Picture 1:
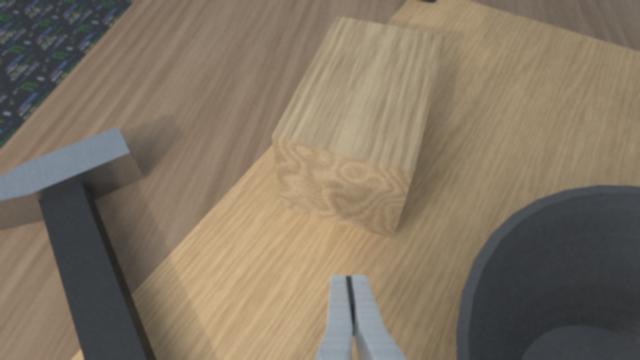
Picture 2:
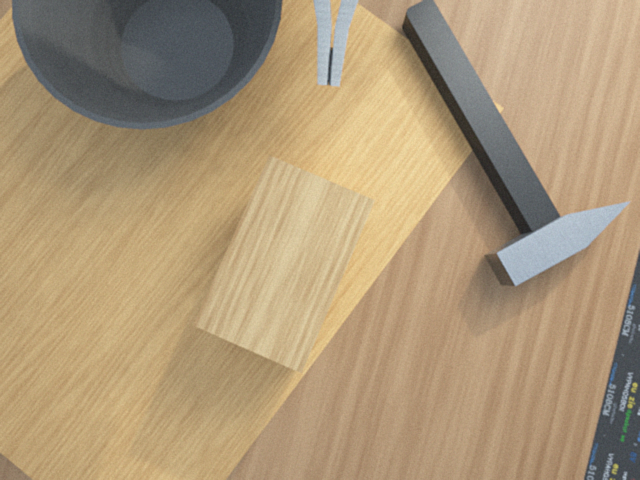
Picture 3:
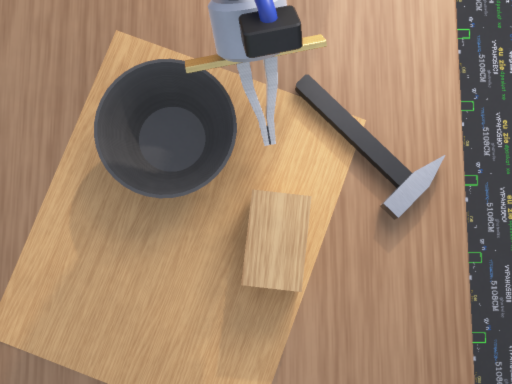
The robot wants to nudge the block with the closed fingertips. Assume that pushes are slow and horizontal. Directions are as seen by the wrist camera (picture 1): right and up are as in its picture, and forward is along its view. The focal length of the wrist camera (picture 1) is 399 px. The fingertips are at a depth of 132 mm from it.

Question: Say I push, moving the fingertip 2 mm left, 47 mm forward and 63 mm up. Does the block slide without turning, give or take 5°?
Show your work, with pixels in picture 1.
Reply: The push goes from [347, 289] to [335, 121].
In picture 1, it goes mostly up.
The center of mass is at [363, 121]. Projected to the push's height, it's at [367, 92].
The push's line passes left of the center of mass.
Pushing up, left of the center of mass, turns it clockwise.
Answer: No
